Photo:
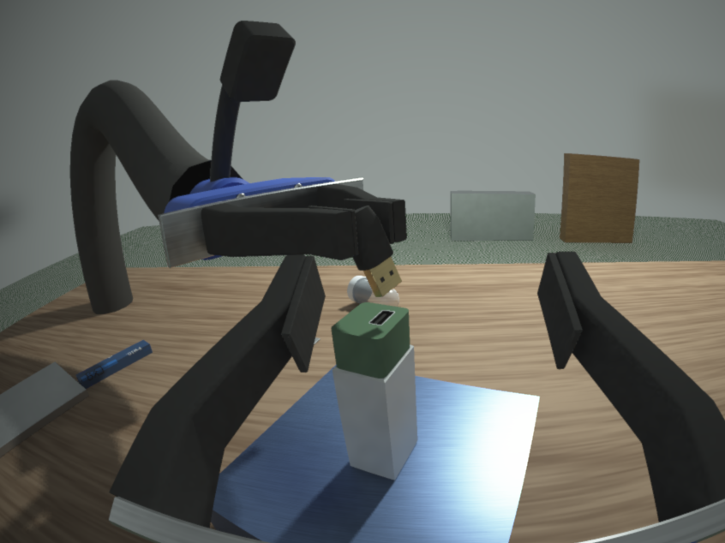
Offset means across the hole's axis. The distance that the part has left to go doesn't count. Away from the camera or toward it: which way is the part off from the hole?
toward
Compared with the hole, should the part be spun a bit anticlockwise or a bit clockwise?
anticlockwise
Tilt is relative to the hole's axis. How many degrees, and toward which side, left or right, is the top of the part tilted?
21 degrees, left
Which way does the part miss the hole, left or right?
right
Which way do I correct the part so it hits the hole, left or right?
left
